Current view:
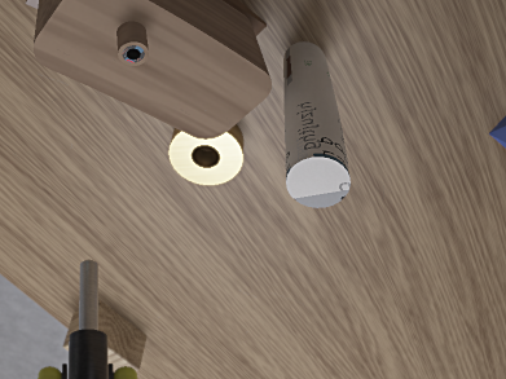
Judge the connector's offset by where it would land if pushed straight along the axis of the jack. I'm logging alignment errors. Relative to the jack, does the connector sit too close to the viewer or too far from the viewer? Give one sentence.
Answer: It sits too close to the viewer.
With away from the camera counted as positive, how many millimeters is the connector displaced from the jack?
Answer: -7 mm
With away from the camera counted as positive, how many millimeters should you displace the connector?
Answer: 7 mm
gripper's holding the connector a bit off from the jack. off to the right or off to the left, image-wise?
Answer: to the left
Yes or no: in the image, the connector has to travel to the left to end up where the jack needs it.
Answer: No
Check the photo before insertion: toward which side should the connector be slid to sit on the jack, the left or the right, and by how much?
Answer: The right, 14 mm
